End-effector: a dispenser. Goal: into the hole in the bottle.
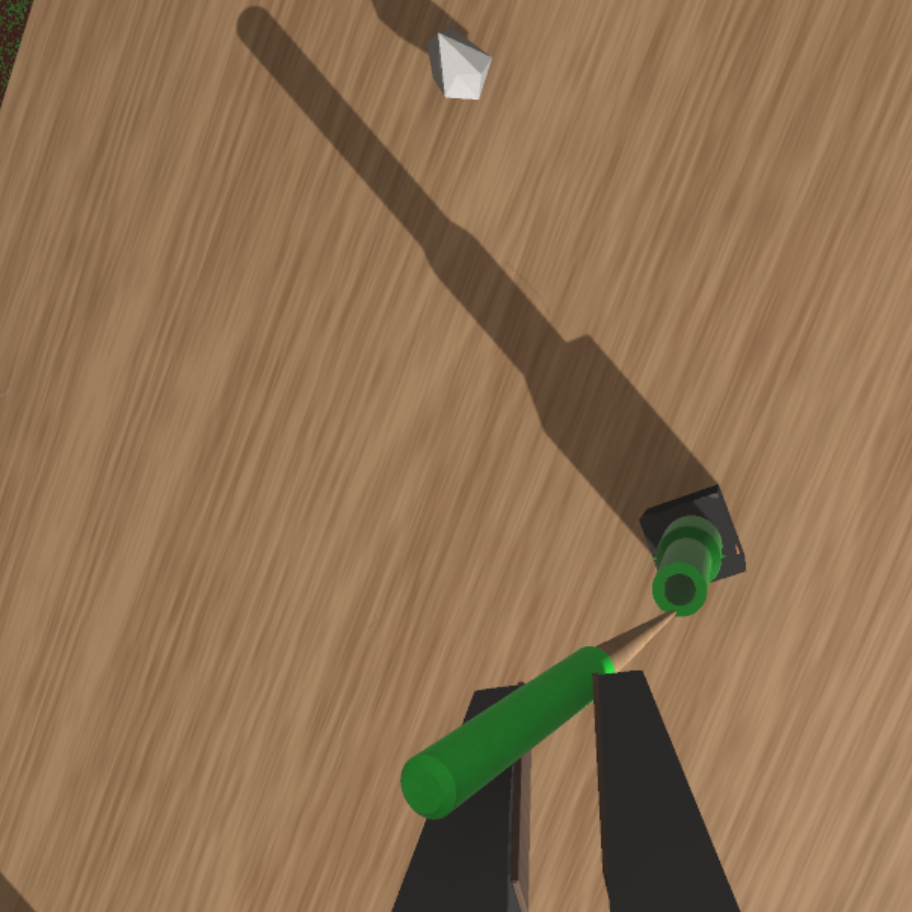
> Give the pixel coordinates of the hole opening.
x=679, y=589
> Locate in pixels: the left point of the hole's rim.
x=663, y=589
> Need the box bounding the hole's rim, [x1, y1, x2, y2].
[663, 573, 695, 605]
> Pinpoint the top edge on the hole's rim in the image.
x=679, y=573
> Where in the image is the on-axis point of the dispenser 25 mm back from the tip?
x=615, y=653
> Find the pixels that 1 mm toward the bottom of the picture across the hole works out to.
5.3
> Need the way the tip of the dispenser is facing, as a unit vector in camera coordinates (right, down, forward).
[0.46, -0.08, 0.89]
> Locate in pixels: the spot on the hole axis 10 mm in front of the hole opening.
x=676, y=600
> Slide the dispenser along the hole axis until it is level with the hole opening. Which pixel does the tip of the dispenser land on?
x=679, y=589
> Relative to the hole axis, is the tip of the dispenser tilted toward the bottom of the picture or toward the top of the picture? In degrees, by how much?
Up, 3 degrees
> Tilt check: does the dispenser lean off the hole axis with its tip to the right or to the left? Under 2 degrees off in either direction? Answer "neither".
Right
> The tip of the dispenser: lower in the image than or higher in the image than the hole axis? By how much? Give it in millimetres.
0.0 mm
